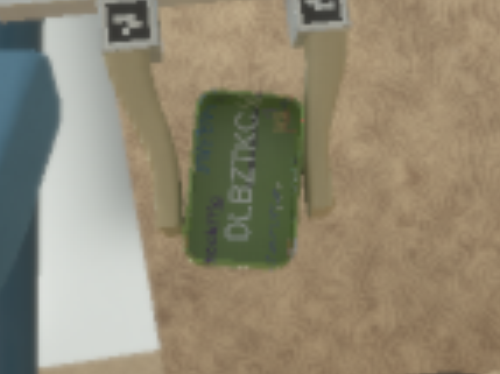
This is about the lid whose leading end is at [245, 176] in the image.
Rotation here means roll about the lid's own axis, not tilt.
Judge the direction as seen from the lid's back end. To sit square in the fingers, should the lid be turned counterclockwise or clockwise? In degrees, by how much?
clockwise, 10.6 deg
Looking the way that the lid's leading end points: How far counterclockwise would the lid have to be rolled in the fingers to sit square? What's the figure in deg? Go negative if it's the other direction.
-10.6
